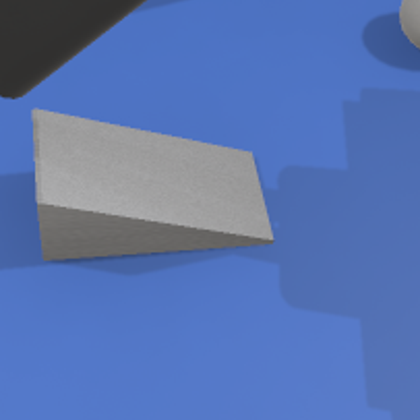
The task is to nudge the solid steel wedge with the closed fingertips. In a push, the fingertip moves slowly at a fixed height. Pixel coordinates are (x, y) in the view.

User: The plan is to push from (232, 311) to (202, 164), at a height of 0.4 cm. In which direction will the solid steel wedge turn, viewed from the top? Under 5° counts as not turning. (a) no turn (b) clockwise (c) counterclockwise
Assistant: c
